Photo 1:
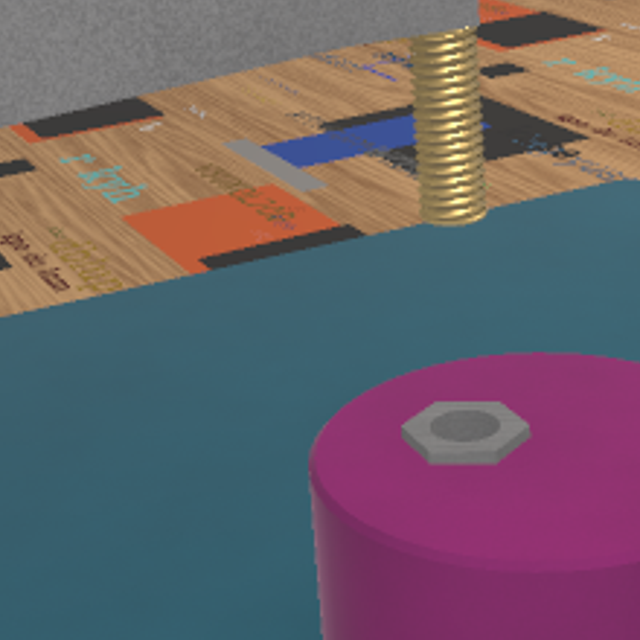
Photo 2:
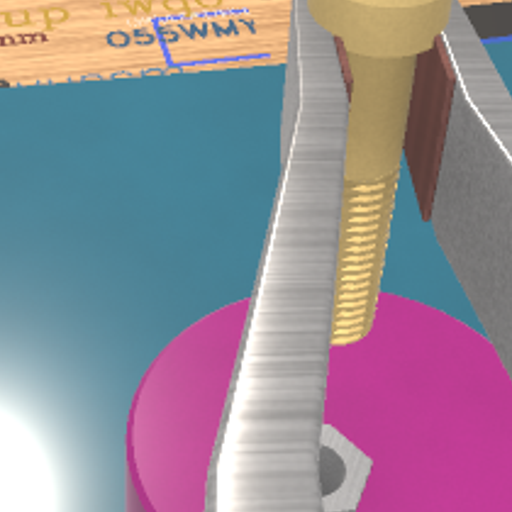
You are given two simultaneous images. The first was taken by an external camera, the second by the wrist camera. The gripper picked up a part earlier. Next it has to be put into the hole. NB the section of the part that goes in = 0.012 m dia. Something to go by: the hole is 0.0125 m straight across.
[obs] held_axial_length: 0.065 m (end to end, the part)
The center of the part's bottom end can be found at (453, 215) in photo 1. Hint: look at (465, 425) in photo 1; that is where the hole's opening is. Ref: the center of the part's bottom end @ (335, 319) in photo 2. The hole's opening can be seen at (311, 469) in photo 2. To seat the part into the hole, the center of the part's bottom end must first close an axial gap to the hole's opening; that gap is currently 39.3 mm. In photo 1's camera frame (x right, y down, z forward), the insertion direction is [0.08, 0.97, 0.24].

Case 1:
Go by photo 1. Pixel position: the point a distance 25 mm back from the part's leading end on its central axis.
(444, 74)

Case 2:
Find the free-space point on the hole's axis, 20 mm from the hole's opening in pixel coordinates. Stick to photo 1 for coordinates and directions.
(458, 320)

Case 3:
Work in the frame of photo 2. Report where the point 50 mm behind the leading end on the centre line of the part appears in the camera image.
(372, 57)

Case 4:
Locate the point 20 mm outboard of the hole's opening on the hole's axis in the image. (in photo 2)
(323, 398)

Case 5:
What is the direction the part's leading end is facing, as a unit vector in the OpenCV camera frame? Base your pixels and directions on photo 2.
[0.00, 0.86, 0.50]

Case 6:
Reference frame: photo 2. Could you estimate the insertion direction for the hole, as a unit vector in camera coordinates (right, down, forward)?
[0.00, 0.86, 0.50]

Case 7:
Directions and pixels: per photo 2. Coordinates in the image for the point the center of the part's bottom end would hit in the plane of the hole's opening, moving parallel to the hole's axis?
(310, 469)

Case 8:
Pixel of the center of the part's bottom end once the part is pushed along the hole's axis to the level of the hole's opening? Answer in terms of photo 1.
(465, 425)

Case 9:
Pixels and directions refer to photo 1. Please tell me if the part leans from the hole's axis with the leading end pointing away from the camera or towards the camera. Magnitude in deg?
0°

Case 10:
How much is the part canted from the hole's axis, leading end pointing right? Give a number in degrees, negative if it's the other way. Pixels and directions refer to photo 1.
0

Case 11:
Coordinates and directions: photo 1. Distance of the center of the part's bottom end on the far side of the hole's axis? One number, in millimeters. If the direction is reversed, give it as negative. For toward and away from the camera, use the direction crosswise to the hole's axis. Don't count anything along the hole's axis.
0
